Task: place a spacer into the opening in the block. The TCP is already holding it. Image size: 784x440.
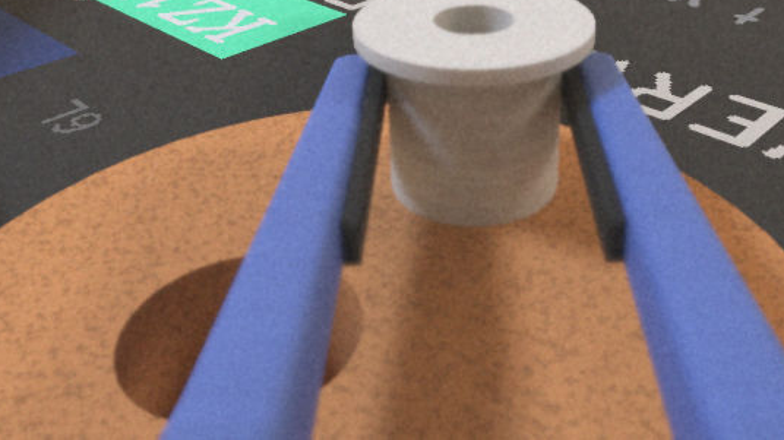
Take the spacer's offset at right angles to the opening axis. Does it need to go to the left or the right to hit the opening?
left

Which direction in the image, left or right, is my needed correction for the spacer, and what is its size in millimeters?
Left, 27.7 mm

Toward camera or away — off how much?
25.1 mm away from the camera.

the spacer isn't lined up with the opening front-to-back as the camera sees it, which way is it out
back, away from the camera

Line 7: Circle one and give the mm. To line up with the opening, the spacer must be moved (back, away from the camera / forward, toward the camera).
Forward, toward the camera, 25.1 mm
